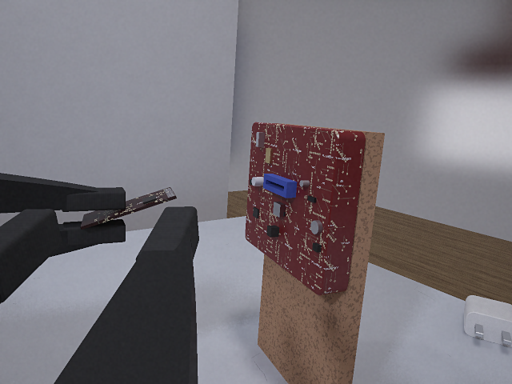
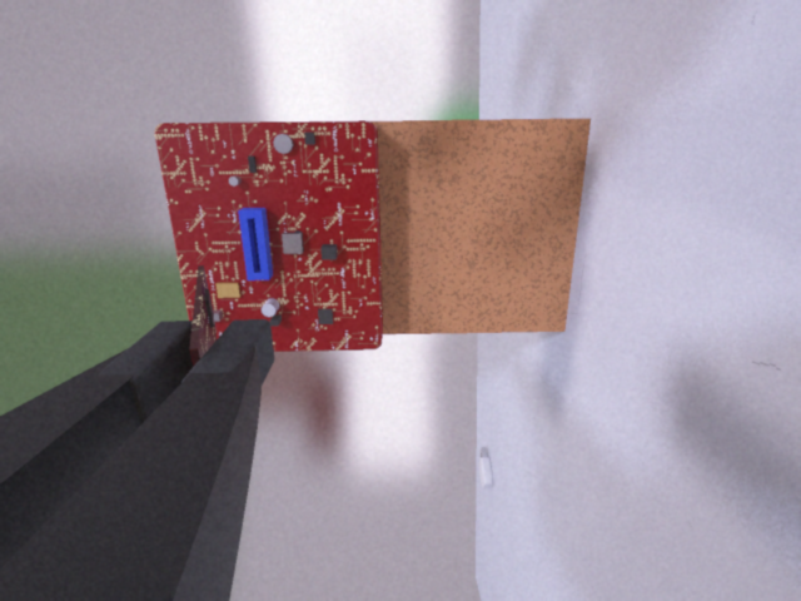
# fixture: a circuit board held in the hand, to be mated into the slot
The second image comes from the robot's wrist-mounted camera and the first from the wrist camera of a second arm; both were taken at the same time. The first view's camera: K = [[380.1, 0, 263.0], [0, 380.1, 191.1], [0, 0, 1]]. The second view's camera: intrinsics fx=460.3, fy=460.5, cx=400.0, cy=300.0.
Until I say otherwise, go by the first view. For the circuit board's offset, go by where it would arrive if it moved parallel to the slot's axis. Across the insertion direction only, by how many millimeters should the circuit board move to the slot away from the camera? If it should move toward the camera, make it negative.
-2 mm
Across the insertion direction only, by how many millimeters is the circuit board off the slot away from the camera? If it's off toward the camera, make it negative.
+2 mm
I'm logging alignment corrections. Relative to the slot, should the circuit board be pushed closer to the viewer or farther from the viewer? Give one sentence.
It should be pushed closer to the viewer.
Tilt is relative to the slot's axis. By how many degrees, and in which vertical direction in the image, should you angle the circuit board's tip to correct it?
17.1° down
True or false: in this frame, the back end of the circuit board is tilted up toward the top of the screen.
False
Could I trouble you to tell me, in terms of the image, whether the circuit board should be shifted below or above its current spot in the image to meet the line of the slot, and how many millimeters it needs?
Above, 3 mm
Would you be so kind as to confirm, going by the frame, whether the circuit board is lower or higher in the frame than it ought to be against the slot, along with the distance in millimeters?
Lower, 3 mm
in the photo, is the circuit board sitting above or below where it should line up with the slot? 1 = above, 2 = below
2
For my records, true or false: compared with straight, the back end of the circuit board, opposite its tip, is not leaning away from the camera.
False
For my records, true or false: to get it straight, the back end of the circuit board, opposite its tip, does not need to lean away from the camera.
True
